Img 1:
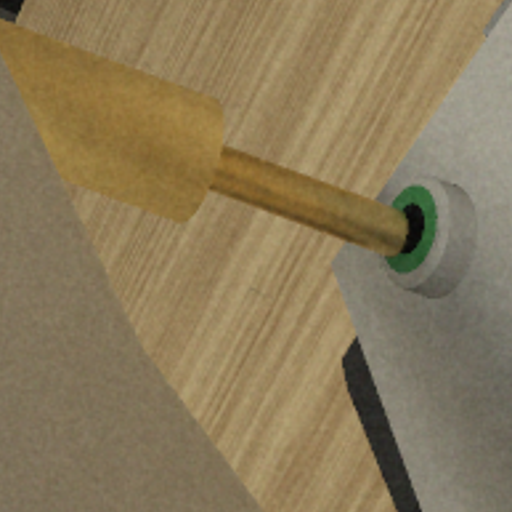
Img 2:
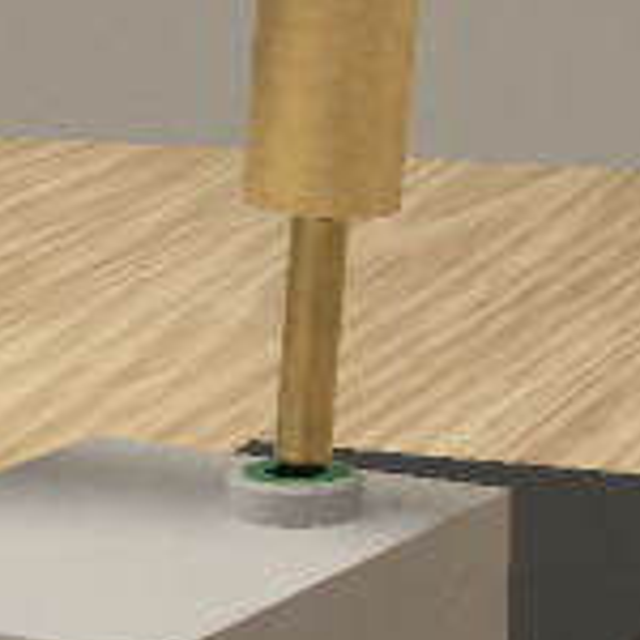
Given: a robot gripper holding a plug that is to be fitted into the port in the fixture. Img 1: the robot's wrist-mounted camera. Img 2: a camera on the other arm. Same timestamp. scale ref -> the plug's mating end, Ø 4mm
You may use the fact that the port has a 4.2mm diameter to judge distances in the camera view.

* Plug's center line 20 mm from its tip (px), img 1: (173, 151)
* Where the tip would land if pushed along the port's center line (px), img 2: (301, 469)
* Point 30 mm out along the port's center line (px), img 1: (74, 101)
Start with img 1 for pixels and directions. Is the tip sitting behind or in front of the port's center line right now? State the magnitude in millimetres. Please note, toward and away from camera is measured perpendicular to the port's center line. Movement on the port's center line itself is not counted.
0 mm
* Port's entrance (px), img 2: (295, 471)
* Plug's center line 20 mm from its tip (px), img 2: (323, 175)
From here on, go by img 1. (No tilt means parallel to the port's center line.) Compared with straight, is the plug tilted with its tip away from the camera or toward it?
It's tilted with its tip toward the camera.
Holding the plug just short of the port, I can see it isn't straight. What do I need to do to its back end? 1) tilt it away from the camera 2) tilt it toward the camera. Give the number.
2
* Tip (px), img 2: (301, 465)
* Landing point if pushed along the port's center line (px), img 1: (403, 237)
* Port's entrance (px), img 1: (409, 228)
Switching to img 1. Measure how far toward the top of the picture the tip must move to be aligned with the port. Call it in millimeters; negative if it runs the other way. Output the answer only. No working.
1
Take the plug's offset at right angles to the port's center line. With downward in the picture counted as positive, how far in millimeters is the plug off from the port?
+1 mm
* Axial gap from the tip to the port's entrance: 0 mm
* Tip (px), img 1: (401, 236)
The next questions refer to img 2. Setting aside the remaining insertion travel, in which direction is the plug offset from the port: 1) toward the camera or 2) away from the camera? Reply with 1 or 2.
2
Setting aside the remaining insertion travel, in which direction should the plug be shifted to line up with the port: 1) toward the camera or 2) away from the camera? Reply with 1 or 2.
1
